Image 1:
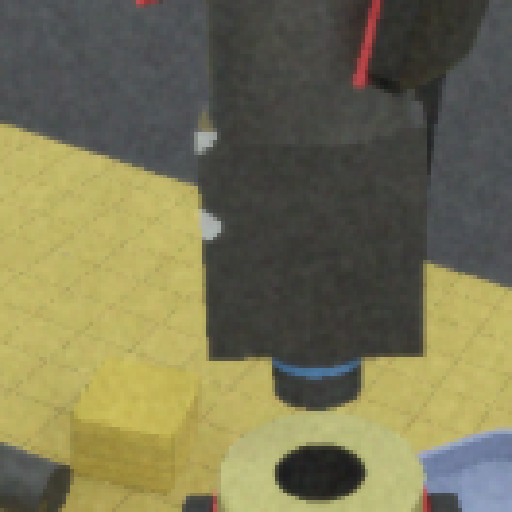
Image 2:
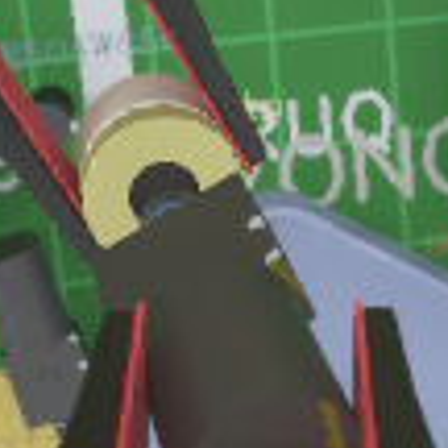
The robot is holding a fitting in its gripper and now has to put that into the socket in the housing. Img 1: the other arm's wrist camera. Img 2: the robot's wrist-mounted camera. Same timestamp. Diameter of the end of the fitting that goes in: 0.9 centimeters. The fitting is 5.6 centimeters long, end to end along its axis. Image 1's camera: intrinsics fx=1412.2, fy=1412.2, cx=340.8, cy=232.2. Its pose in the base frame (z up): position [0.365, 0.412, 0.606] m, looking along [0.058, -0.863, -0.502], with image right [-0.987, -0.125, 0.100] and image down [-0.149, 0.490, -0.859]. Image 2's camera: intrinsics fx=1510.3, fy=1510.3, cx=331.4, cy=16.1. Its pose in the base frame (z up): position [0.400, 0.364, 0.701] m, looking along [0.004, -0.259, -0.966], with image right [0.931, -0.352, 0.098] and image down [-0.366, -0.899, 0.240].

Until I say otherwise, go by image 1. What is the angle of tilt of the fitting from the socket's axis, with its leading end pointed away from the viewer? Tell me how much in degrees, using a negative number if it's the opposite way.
-8

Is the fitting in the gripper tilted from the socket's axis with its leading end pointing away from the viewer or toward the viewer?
Toward

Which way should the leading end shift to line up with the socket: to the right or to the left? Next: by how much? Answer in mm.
0.1 mm right

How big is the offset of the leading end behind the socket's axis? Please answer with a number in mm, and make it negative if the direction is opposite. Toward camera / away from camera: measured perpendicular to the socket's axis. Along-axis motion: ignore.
+0.1

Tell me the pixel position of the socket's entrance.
x=320, y=472

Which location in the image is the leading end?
x=317, y=390

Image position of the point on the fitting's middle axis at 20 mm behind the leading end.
x=313, y=202

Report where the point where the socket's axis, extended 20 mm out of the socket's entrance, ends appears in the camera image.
x=317, y=309

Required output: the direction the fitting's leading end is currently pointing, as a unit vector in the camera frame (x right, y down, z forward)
[0.01, 0.93, 0.37]

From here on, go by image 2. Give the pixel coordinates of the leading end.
x=173, y=221

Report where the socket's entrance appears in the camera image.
x=164, y=195

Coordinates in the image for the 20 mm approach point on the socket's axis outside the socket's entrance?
x=180, y=247

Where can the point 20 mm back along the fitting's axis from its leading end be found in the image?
x=203, y=298

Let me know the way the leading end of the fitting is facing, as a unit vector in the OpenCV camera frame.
[-0.27, -0.31, 0.91]

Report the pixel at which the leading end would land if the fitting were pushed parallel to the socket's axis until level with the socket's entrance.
x=165, y=195

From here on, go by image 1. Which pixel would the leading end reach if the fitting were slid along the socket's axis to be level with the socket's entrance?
x=319, y=471

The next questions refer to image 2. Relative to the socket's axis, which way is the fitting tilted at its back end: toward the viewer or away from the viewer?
Away

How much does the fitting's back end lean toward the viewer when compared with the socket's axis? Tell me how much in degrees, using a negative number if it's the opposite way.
-8
